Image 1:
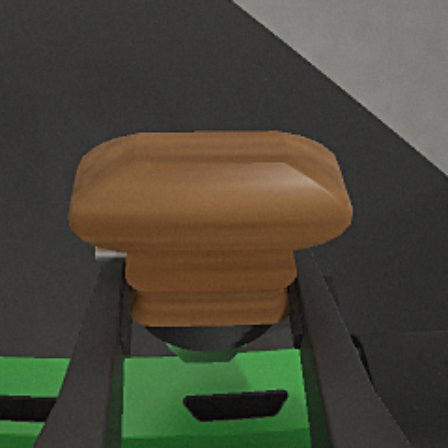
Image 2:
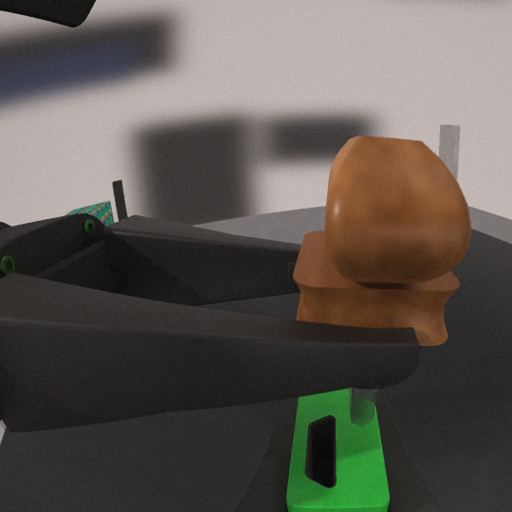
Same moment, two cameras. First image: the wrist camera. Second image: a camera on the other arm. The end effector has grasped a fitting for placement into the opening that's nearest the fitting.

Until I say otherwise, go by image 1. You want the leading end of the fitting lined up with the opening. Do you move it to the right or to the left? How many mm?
Right, 6 mm
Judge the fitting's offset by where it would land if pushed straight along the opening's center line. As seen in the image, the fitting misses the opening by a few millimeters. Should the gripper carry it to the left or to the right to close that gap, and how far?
To the right, 6 mm
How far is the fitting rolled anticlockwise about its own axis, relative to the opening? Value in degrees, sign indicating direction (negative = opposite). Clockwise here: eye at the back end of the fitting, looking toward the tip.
0
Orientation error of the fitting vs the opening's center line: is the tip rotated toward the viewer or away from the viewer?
Toward
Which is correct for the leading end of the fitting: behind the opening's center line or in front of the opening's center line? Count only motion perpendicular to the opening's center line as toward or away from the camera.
Behind
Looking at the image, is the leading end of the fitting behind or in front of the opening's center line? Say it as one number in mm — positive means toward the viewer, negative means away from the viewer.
-9
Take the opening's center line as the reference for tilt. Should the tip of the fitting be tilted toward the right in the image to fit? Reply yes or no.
yes
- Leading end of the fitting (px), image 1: (206, 357)
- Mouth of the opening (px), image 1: (236, 406)
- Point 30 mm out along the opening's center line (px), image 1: (233, 342)
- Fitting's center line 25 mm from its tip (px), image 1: (208, 294)
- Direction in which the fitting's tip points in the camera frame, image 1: [-0.01, 0.87, 0.50]
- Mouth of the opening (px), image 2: (321, 448)
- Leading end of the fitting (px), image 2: (355, 406)
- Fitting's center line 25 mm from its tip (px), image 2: (364, 330)
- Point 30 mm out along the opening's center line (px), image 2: (318, 360)
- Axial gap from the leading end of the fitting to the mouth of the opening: 10 mm
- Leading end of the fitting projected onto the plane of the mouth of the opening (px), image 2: (354, 431)
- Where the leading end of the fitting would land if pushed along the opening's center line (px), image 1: (208, 377)
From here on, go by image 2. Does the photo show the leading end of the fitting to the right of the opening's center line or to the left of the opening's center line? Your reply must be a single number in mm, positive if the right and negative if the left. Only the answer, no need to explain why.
+9
